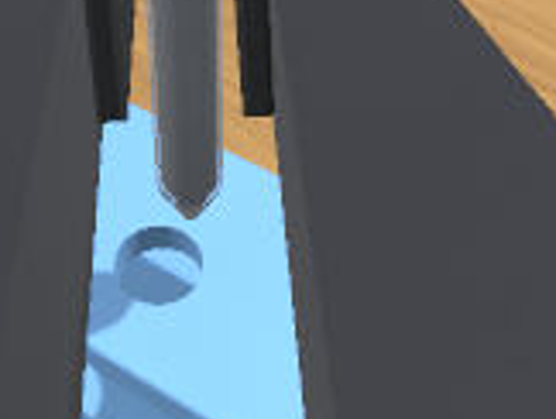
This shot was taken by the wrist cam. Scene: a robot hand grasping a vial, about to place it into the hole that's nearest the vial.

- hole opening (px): (158, 264)
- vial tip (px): (190, 213)
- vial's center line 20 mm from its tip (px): (187, 118)
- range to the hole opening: 18.8 cm
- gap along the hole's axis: 11.1 mm
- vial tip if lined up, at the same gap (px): (151, 218)
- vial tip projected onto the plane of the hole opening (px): (195, 260)
